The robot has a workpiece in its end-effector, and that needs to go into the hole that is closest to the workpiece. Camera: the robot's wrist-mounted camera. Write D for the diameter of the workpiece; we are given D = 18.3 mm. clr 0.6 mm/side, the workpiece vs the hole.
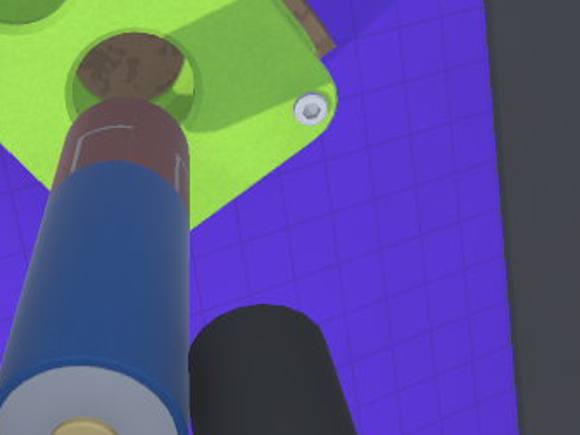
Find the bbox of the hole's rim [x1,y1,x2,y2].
[72, 35, 195, 150]
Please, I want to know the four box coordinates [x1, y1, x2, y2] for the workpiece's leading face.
[63, 96, 189, 214]
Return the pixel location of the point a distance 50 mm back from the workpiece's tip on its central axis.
(98, 349)
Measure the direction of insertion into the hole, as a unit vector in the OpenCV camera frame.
[-0.02, -0.57, 0.82]
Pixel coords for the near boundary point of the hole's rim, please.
(127, 35)
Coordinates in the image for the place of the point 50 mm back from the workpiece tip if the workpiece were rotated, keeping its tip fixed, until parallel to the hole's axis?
(146, 375)
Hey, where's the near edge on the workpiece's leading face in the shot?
(119, 96)
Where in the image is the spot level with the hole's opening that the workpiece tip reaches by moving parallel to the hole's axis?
(121, 104)
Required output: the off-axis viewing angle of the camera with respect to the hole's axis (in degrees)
23°
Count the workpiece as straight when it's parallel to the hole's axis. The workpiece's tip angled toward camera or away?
away
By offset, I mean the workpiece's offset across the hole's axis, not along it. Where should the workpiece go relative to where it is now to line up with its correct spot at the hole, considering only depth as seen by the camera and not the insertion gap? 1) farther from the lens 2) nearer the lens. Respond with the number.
2
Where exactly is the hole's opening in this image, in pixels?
(134, 94)
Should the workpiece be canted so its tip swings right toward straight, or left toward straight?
Left
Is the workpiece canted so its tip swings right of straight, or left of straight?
Right
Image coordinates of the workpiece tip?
(126, 157)
